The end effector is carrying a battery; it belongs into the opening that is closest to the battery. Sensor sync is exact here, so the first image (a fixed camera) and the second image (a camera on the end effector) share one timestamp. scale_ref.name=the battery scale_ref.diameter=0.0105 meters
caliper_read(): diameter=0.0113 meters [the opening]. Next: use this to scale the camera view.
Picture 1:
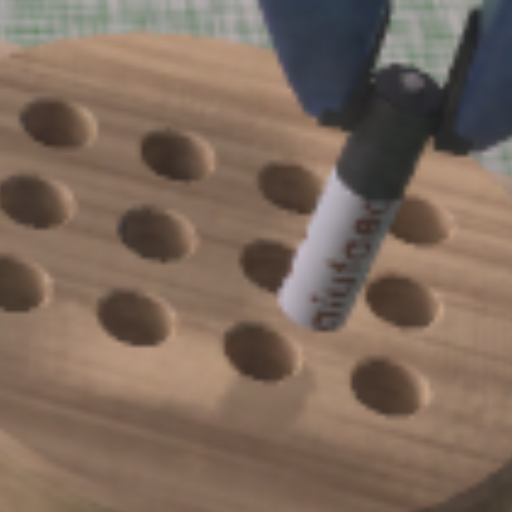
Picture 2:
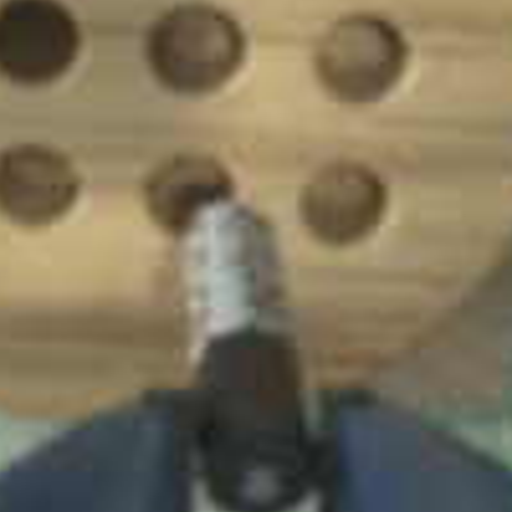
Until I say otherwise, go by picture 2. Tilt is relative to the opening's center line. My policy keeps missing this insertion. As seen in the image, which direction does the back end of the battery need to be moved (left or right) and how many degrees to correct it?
Left, 4 degrees
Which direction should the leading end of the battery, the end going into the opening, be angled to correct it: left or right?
right
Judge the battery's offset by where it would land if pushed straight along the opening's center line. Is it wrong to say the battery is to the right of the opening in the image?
No
